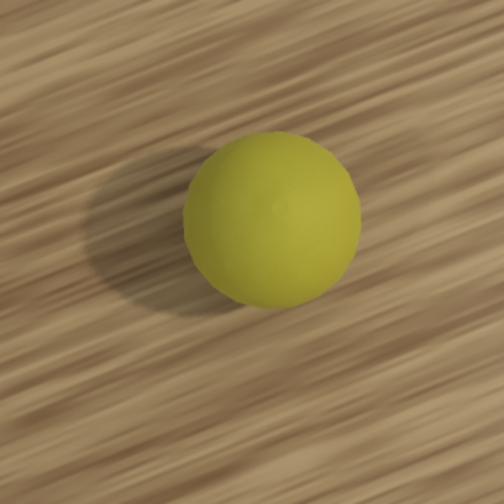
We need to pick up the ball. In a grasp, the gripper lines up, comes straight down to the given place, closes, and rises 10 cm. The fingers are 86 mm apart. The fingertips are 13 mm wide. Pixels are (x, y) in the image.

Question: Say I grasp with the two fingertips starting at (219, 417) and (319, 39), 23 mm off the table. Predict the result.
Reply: It's held firmly, and lifts cleanly.
